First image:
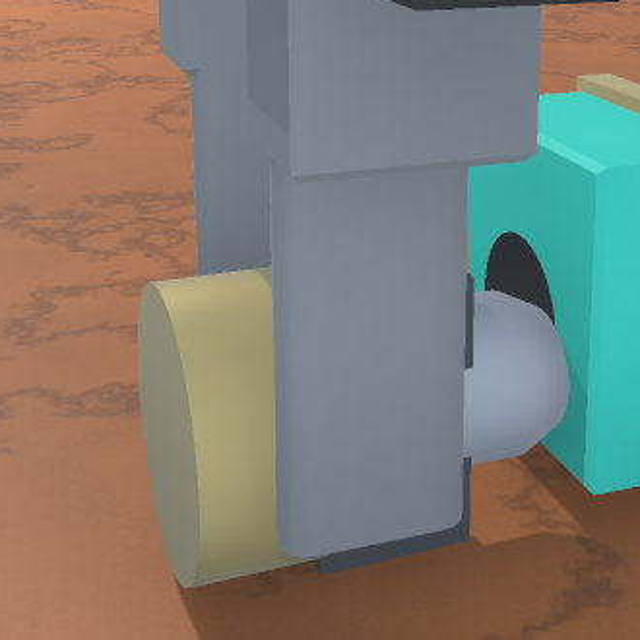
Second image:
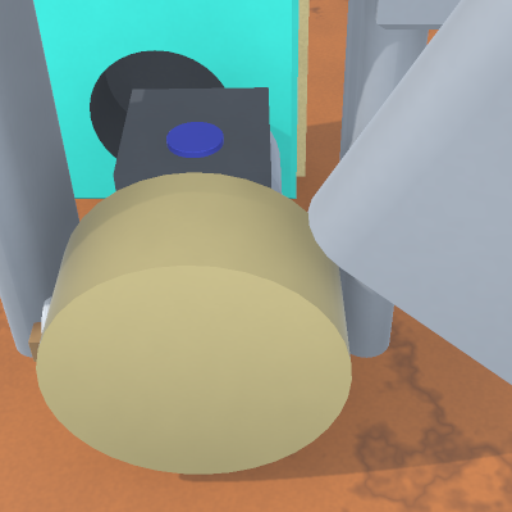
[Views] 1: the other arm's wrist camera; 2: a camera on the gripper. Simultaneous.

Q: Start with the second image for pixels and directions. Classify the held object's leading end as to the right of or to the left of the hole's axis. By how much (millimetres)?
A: right, 8.9 mm
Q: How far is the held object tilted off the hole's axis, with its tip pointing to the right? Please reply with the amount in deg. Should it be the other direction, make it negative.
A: -2
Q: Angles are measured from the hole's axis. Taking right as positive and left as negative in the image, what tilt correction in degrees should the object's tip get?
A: 2°
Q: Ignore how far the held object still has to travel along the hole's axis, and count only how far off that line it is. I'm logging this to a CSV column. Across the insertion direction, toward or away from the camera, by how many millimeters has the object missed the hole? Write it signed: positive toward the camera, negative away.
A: -3.0
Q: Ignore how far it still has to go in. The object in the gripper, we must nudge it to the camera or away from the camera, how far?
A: To the camera, 3.0 mm.
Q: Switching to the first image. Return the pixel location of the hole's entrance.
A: [518, 313]
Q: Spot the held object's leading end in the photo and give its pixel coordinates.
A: [538, 365]
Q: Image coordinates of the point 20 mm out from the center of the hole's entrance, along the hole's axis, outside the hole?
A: [390, 331]
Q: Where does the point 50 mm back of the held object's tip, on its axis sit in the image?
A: [190, 427]
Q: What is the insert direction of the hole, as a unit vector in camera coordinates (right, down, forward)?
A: [0.93, -0.07, 0.36]
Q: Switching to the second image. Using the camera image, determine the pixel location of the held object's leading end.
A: [212, 143]
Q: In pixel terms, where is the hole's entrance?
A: [162, 117]
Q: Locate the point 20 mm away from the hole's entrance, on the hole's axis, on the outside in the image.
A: [147, 187]
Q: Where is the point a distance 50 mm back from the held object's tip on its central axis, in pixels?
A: [197, 363]
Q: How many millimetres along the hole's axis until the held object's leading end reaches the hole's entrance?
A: 0.4 mm
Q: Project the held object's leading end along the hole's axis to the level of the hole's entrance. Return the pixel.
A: [212, 142]
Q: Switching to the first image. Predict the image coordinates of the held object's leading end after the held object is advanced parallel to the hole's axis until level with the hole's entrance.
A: [541, 365]
